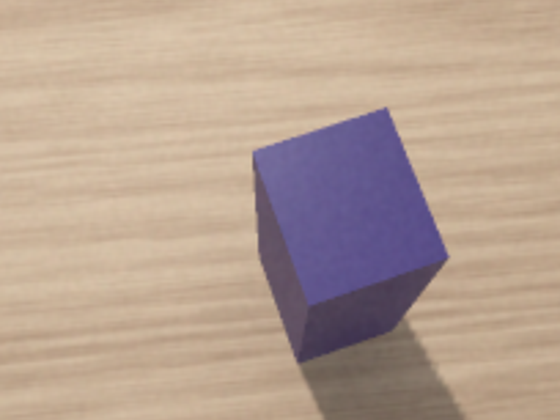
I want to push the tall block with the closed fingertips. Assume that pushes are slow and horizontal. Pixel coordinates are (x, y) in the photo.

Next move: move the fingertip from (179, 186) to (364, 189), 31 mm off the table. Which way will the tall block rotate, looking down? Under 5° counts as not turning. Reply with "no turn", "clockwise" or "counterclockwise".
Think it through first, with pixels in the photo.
In the photo, it goes mostly right.
The center of mass is at (334, 257). Projected to the push's height, it's at (333, 262).
The push's line passes above the center of mass.
Pushing right, above the center of mass, turns it clockwise.
Answer: clockwise
